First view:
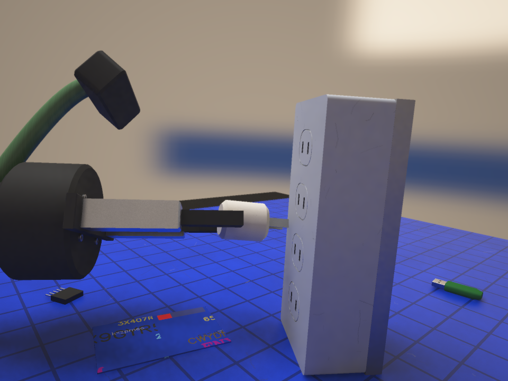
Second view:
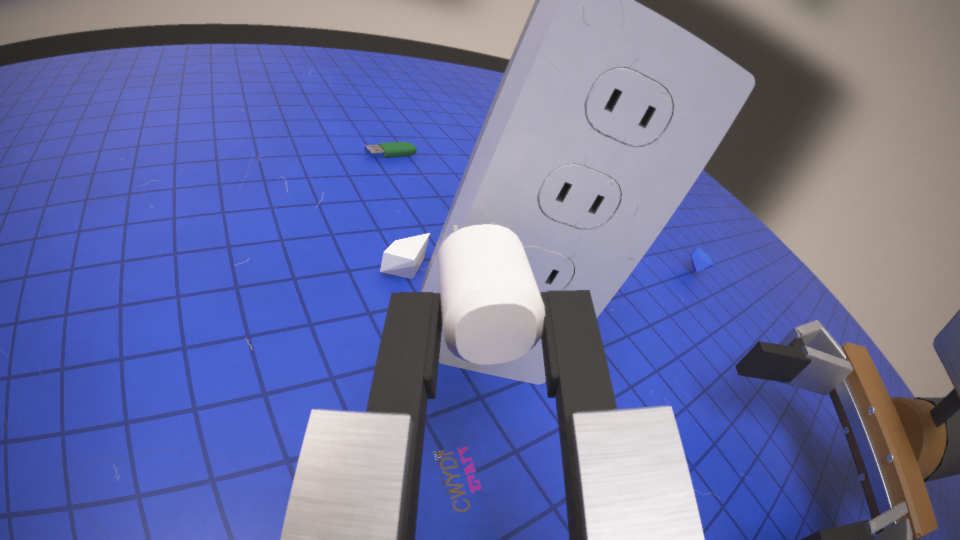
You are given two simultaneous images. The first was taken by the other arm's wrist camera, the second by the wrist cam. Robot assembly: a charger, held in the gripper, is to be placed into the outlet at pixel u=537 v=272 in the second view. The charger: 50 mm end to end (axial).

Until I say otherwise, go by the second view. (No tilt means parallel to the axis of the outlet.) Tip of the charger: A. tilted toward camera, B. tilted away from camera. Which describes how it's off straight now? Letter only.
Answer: B
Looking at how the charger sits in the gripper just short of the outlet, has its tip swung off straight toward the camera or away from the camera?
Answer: Its tip has swung 2° away from the camera.
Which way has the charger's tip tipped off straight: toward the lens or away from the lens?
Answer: Away from the lens, by 2°.
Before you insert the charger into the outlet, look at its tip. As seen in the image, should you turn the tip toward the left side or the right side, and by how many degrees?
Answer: The right side, 8 degrees
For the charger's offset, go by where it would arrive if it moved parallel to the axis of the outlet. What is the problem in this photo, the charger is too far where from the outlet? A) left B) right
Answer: A
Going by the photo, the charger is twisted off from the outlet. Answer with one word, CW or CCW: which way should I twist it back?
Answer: CW
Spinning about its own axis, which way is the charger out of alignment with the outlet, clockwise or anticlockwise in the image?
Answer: It's out anticlockwise.
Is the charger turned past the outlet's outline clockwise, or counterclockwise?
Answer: counterclockwise
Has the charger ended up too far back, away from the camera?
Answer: No
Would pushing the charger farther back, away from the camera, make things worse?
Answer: No
